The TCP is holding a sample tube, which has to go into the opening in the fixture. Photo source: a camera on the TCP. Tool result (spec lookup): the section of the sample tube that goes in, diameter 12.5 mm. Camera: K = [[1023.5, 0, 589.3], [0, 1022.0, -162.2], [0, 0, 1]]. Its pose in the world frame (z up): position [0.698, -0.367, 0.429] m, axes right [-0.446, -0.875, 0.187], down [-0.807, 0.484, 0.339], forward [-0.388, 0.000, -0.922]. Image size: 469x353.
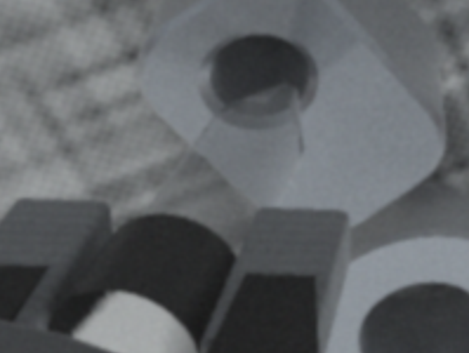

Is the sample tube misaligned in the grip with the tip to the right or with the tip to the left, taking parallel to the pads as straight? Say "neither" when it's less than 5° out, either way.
Right

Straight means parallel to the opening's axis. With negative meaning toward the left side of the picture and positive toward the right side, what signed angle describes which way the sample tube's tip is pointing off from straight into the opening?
+15.0°

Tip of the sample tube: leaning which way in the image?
Right

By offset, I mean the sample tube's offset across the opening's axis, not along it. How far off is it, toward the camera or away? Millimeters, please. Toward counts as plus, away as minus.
-1.2 mm

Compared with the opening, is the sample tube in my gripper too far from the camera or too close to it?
It's too far from the camera.

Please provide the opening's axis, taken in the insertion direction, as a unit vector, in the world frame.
[0.00, 0.00, -1.00]

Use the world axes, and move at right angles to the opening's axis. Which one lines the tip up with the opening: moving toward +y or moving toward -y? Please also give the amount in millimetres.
+y, 2.2 mm

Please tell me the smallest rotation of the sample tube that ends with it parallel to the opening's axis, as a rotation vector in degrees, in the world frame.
[13, -8, 0]

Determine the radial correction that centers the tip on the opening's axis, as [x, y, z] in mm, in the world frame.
[3.4, 2.2, 0.0]

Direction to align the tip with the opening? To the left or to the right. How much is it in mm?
Left, 3.9 mm

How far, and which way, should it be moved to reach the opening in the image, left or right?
3.9 mm left

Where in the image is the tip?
(286, 93)

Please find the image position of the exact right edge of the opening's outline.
(308, 85)

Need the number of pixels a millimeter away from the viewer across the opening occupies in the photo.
6.4

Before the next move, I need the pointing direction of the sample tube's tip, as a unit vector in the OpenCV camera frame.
[0.08, -0.33, 0.94]

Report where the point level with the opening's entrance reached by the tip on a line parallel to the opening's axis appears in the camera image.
(287, 91)

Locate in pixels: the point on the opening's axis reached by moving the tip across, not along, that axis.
(258, 83)
